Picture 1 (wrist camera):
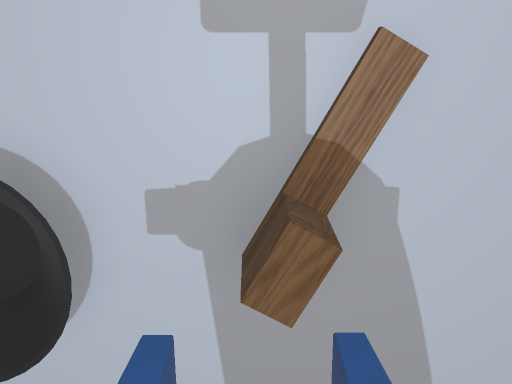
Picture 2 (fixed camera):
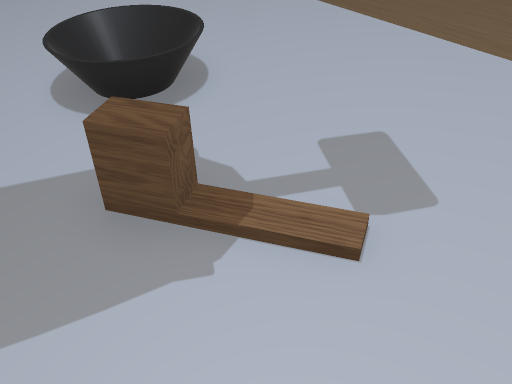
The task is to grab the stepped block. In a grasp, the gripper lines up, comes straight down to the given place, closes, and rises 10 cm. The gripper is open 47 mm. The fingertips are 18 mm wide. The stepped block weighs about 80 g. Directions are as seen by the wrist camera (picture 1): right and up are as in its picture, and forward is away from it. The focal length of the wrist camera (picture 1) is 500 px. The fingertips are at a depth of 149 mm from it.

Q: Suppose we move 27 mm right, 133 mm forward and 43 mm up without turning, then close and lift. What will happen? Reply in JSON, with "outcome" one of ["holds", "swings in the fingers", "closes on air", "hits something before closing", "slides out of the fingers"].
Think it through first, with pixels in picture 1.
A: Open fingertips: (261, 205) and (344, 204)
Their height above the table: 30 mm
Way in: clear.
The fingers overlap it by 34 mm from their tips.
They meet a corner or a slope.
That's too steep for friction to hold.
Answer: {"outcome": "slides out of the fingers"}

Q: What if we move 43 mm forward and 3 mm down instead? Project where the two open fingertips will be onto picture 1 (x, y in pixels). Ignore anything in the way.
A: (193, 333) and (315, 331)

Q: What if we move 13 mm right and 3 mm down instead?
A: (218, 370) and (375, 368)

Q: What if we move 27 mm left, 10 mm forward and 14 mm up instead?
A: (96, 306) and (243, 304)
